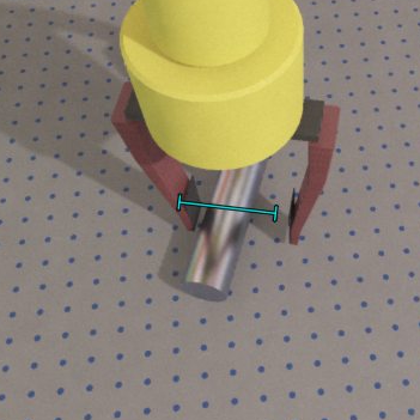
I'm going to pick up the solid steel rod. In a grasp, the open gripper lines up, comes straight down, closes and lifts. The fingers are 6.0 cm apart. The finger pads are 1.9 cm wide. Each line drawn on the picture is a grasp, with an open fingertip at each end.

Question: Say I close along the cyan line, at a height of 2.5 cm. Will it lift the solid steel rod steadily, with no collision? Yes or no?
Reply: No
